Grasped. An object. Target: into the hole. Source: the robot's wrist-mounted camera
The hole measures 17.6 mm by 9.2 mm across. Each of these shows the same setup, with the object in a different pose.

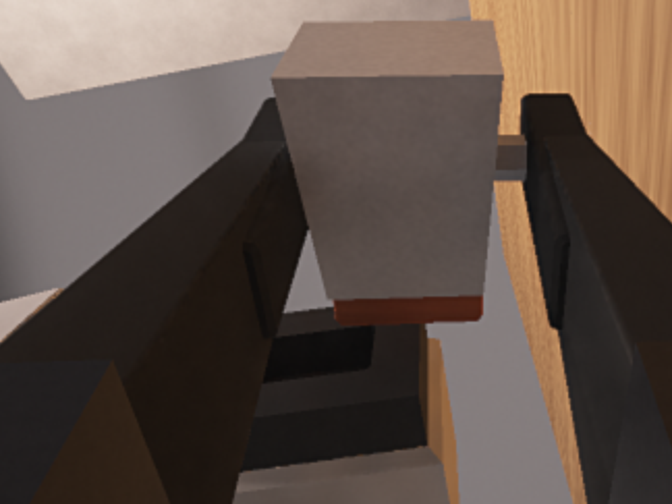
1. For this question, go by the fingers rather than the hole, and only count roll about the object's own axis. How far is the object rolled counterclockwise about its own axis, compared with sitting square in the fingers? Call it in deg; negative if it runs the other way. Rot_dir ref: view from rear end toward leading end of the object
0
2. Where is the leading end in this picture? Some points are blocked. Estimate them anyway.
[411, 300]
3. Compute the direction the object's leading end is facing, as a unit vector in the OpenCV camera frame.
[-0.01, 0.85, 0.52]

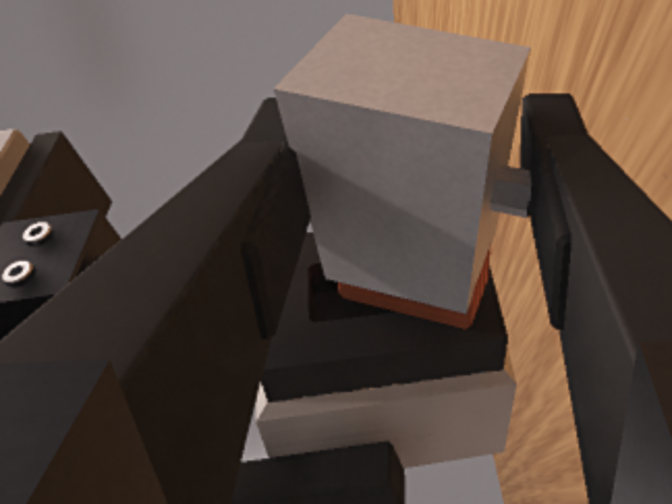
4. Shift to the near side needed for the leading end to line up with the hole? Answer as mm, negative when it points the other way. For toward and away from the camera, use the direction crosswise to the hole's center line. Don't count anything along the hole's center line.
-2
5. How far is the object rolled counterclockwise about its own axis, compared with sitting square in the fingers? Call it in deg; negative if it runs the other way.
-18
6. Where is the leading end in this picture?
[414, 289]
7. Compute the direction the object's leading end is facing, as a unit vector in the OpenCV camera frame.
[-0.06, 0.75, 0.66]

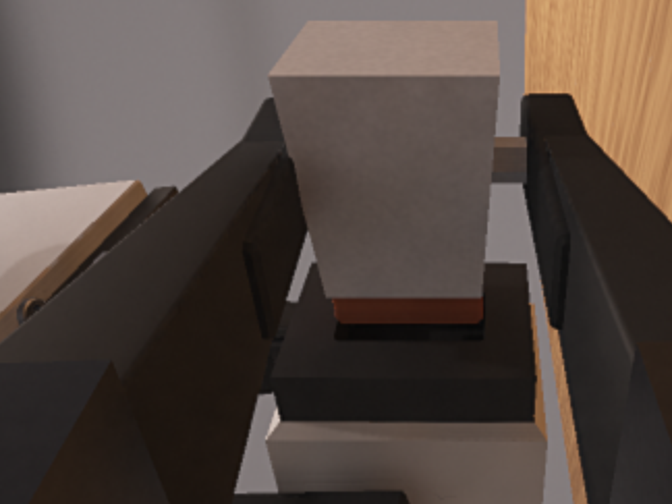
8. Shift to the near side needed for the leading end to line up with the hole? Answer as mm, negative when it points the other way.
0
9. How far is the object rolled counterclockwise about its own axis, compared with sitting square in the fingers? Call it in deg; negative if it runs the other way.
-3
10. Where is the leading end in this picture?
[412, 301]
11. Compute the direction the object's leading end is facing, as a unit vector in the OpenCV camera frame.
[0.00, 0.85, 0.52]

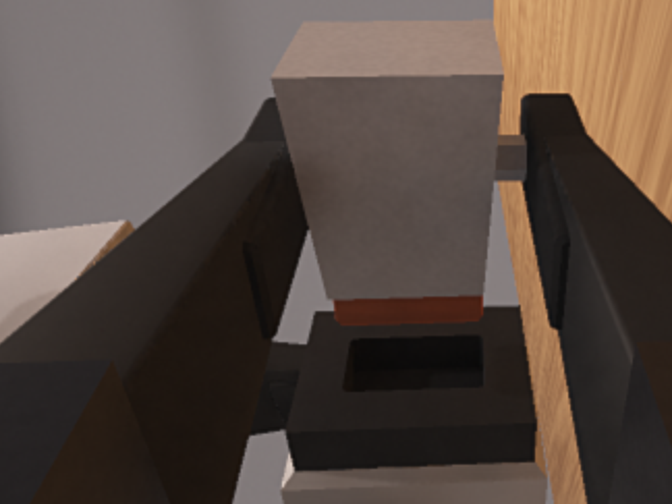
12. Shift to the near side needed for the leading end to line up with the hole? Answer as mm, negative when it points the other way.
0
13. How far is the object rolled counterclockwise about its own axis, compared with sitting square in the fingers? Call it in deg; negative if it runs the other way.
0
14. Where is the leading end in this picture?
[411, 300]
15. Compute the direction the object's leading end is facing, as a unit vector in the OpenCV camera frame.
[-0.01, 0.85, 0.52]

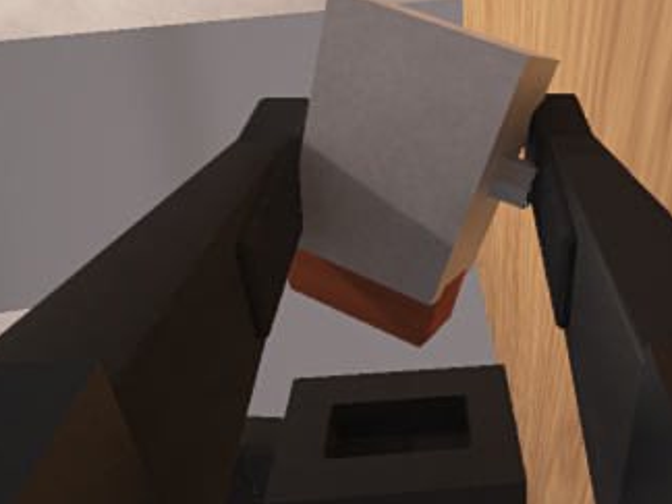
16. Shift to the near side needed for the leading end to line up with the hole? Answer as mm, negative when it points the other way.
0
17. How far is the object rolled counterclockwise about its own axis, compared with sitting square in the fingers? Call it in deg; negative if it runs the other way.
-20
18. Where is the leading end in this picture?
[369, 305]
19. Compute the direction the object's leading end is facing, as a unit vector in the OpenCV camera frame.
[-0.31, 0.92, 0.25]
